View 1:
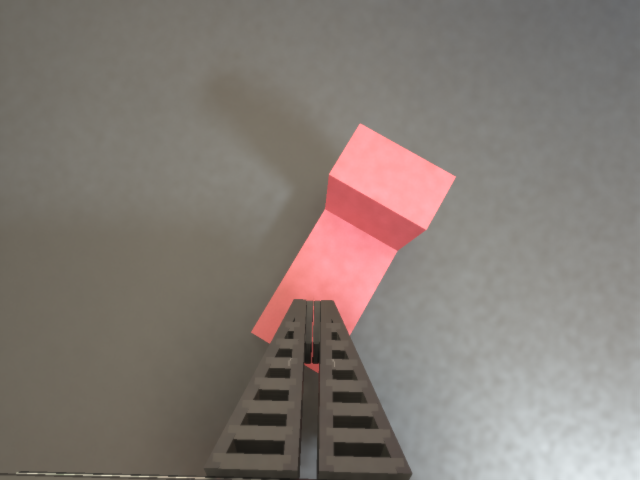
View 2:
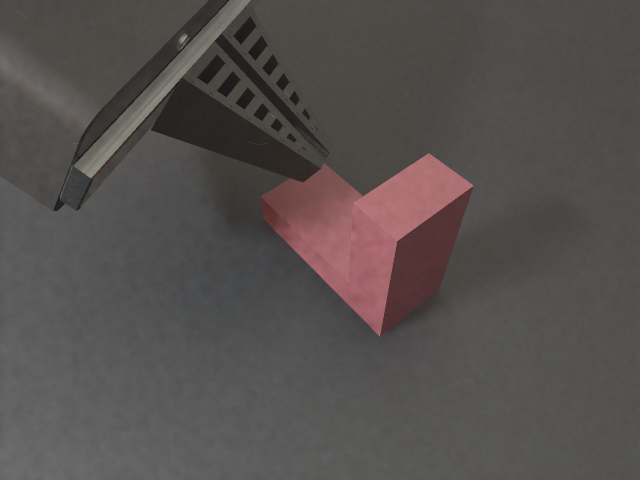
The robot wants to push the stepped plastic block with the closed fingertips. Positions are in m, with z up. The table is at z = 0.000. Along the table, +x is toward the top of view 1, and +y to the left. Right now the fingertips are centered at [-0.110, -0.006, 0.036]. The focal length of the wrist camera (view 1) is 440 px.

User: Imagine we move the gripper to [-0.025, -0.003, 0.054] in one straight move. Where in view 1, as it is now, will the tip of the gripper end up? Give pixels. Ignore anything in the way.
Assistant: [306, 30]

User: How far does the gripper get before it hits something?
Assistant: About 0.035 m
